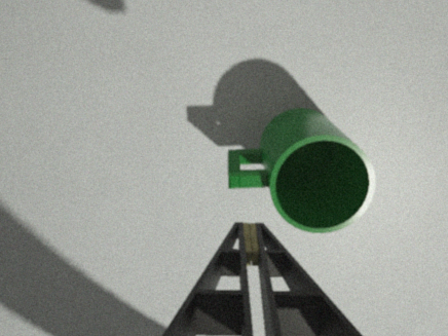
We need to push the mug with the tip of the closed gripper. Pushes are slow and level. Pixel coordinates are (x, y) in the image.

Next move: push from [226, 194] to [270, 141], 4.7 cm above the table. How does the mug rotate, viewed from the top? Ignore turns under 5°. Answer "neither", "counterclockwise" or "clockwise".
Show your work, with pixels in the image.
In the image, it goes mostly up.
The center of mass is at [299, 161]. Projected to the push's height, it's at [301, 165].
The push's line passes left of the center of mass.
Pushing up, left of the center of mass, turns it clockwise.
Answer: clockwise
